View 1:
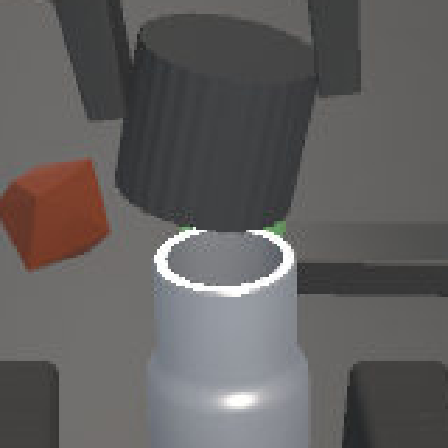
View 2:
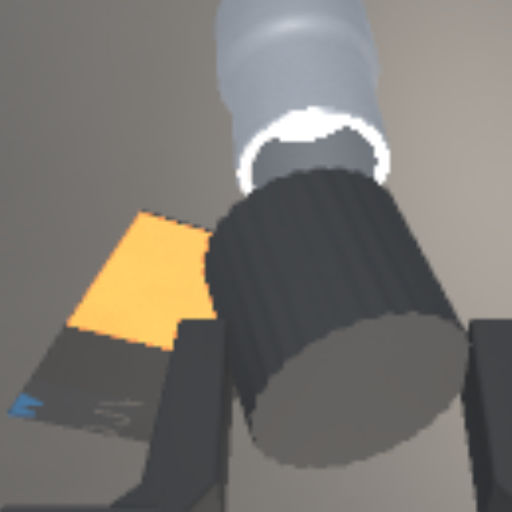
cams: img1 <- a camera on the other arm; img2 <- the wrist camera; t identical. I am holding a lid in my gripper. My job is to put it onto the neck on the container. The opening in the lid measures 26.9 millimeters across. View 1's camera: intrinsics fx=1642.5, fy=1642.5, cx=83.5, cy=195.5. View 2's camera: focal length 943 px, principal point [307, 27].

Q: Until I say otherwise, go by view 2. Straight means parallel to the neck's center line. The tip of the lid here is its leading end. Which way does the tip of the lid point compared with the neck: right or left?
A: Left

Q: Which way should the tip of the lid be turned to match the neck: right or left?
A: Right

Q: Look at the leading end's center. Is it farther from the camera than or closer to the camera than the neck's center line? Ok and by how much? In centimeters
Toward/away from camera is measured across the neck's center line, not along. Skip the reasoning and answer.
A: 0.12 cm farther

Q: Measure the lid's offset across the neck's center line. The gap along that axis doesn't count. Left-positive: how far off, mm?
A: 3.5 mm

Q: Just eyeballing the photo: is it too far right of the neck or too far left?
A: It's too far left.

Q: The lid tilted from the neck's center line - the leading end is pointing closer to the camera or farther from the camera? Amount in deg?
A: 1° farther
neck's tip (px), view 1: [224, 257]
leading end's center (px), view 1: [202, 190]
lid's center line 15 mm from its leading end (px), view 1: [217, 111]
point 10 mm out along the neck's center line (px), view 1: [223, 207]
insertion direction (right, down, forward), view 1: [0.06, 0.89, 0.45]
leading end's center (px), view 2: [302, 244]
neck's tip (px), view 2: [314, 169]
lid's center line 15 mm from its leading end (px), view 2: [334, 322]
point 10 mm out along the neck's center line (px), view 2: [321, 215]
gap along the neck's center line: 1.39 cm
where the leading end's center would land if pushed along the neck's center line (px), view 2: [293, 177]
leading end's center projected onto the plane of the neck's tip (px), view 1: [204, 261]
